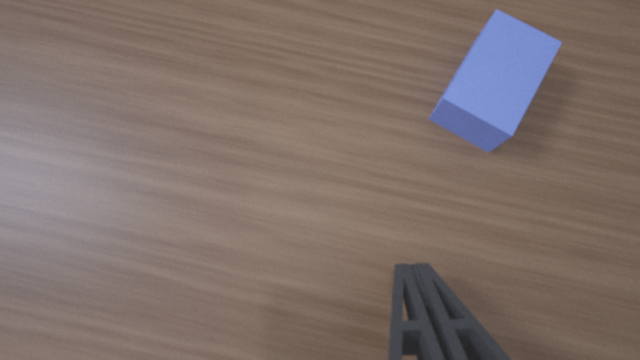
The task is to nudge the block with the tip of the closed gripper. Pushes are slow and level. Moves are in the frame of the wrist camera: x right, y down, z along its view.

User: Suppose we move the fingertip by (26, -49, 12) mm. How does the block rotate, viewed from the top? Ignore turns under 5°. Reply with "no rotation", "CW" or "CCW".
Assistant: no rotation
